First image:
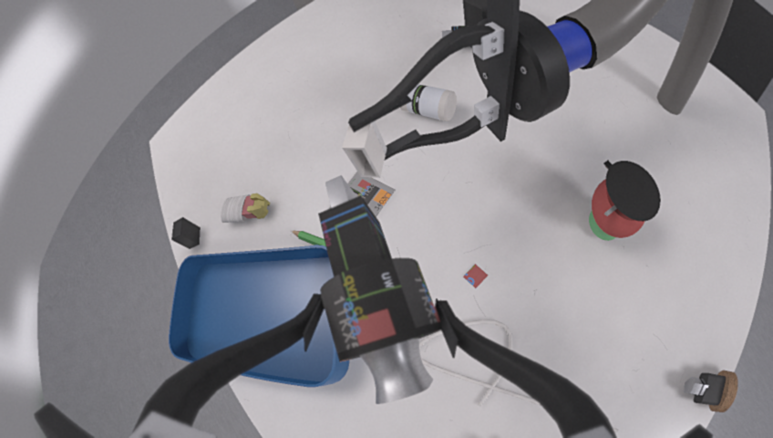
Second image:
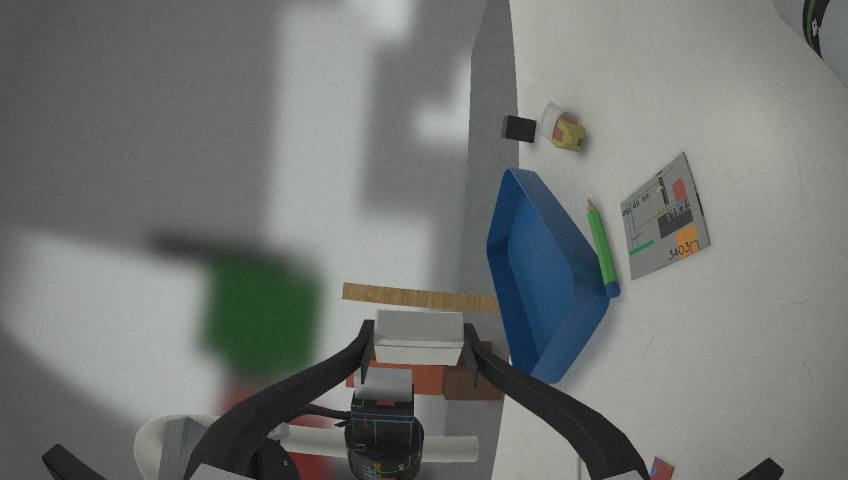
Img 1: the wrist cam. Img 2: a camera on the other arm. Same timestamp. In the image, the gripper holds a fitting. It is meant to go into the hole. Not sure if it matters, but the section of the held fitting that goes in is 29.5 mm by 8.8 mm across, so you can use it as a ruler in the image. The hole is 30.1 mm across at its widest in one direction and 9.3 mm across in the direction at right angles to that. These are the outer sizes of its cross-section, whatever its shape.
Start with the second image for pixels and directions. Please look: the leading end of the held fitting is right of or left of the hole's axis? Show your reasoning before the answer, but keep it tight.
Tip at (383, 372), hole at (416, 350)
Gap along the axis ≈ 26.5 mm
Pushed straight in, it lands at (380, 351)
Its miss has a component of 36.7 px left
Scale that way ≈ 2.28 px/mm
Offset = 36.7 / 2.28 = 16.1 mm
Answer: left

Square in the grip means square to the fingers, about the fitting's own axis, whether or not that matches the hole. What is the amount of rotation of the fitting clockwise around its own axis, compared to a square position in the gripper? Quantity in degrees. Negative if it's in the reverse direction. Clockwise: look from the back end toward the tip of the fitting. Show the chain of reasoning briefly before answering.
Across its tip, its midline runs from (356, 370) to (411, 374)
Square in the fingers, that would run from (356, 376) to (409, 369)
So it's rolled about 18° counterclockwise
Answer: -18

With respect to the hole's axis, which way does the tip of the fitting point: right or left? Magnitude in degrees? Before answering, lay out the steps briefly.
Tip at (383, 372)
50 mm back along its center line: (384, 434)
If it were straight, that would be at (387, 400)
The difference has a component of 3.7 px left
At about 1.61 px/mm, that's 3.7 / 1.61 = 2.3 mm
Its back end leans asin(2.3 / 50) = 3° that way, so its tip points right
Answer: right, 3 degrees

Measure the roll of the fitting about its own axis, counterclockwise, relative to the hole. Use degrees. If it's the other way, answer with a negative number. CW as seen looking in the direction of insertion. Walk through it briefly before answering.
Across its tip, its midline runs from (356, 370) to (411, 374)
Matched to the hole, that would run from (356, 370) to (411, 374)
So it's rolled about 0°
Answer: 0

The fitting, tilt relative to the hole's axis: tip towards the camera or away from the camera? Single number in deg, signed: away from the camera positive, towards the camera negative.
+29
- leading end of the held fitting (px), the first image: (343, 191)
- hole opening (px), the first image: (362, 163)
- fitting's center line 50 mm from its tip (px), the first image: (371, 283)
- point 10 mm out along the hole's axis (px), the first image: (358, 178)
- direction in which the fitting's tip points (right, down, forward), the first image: [-0.30, -0.85, 0.43]
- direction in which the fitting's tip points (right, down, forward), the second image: [0.06, -0.96, -0.27]
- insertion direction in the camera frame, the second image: [0.05, -0.70, -0.71]
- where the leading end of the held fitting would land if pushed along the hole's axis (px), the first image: (355, 148)
